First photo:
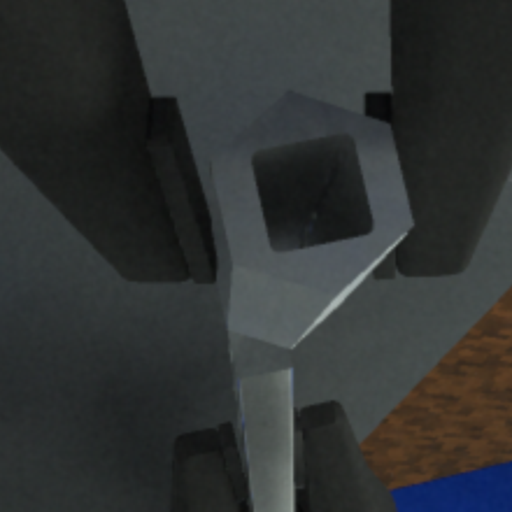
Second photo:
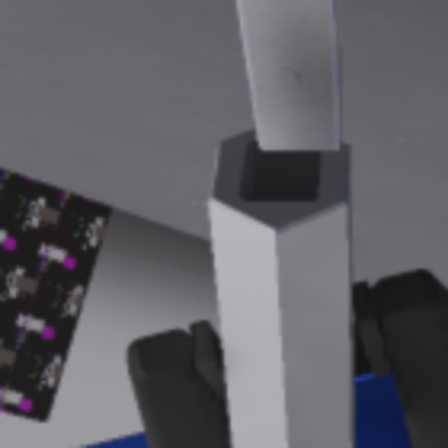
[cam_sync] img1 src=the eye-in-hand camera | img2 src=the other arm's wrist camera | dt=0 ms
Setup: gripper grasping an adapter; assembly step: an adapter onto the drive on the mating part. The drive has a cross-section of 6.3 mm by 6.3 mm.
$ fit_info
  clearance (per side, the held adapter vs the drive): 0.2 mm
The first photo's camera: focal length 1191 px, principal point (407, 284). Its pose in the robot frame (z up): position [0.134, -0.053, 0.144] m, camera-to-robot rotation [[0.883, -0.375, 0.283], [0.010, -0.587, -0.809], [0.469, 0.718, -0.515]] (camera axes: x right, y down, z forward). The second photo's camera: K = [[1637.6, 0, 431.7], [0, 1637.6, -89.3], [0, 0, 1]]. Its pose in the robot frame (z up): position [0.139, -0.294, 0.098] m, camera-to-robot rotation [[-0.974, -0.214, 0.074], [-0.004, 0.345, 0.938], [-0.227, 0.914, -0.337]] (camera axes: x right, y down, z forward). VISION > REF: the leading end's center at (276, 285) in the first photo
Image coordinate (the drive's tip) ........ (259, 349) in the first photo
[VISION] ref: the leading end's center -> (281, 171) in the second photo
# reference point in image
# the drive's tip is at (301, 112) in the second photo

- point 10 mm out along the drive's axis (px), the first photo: (256, 308)
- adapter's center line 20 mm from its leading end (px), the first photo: (286, 258)
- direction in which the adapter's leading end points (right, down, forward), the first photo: [-0.16, 0.12, 0.98]
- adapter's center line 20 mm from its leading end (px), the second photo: (288, 312)
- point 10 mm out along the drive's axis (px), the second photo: (305, 156)
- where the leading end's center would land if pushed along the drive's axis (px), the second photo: (273, 110)
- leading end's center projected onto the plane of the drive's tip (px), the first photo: (278, 344)
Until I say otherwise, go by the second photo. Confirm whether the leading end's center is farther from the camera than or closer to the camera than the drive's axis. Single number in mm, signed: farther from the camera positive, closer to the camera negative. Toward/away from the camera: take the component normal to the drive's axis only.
0.4
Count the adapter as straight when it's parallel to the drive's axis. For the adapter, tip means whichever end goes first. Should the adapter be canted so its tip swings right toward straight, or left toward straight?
Left
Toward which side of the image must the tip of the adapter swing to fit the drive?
Left
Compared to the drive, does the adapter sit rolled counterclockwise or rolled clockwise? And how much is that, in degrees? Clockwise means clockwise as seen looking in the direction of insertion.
1.2 degrees counterclockwise
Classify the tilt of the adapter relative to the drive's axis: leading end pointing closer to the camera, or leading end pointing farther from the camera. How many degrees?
21.7 degrees farther
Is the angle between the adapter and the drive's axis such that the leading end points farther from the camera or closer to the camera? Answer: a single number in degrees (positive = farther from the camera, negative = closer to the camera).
21.7
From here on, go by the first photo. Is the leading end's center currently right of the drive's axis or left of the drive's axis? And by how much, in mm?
2.2 mm right
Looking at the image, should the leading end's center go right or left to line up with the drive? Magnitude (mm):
2.2 mm left
